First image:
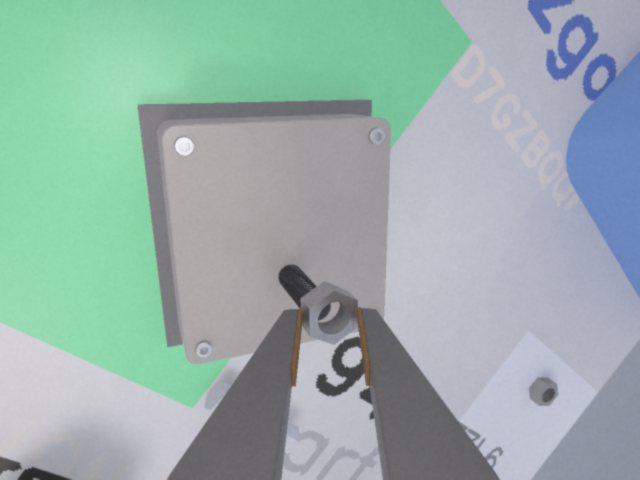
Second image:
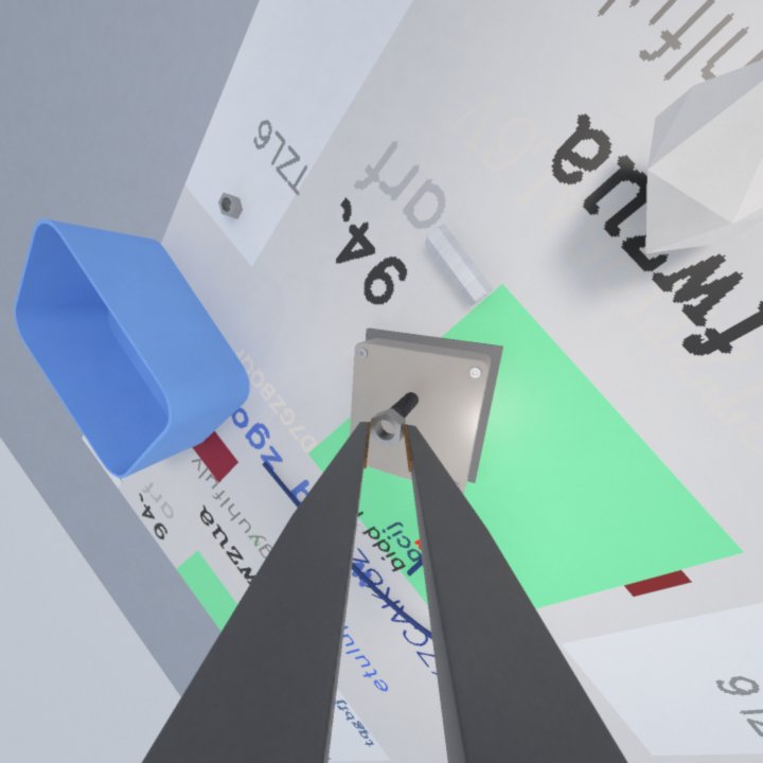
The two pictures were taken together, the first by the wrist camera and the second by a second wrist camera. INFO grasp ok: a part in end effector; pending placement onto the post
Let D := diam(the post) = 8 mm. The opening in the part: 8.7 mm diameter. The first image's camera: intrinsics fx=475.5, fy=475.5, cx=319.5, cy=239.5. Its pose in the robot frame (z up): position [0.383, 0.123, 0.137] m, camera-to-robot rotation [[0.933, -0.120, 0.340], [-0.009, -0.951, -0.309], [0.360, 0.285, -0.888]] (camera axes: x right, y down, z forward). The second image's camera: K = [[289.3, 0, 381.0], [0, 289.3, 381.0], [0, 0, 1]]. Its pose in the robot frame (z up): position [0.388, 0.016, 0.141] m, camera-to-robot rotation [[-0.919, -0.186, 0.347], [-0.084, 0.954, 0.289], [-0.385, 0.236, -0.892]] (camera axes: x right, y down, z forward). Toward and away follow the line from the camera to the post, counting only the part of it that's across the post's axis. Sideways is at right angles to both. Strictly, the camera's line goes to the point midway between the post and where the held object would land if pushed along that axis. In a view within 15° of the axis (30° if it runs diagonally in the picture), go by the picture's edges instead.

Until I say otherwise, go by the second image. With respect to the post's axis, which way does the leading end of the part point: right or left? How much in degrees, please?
0°
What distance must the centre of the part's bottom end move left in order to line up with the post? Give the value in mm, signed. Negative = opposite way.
-0.3
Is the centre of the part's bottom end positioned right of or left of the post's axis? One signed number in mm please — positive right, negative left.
-0.3
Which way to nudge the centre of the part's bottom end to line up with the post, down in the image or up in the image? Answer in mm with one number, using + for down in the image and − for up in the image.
-2.3
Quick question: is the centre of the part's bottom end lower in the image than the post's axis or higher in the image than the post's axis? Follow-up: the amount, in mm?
2.3 mm lower
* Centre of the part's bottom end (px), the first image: [324, 307]
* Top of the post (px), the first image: [318, 308]
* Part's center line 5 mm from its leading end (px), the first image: [331, 315]
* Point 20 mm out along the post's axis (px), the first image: [349, 344]
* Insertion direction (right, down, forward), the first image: [-0.36, -0.29, 0.89]
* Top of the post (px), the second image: [394, 415]
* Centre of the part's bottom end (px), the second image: [390, 424]
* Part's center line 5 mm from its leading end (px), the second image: [386, 428]
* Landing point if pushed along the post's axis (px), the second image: [394, 420]
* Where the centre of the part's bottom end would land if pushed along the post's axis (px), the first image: [318, 300]
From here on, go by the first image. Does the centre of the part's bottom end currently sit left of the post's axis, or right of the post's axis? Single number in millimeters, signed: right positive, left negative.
+1.4
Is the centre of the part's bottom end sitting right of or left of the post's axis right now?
Right
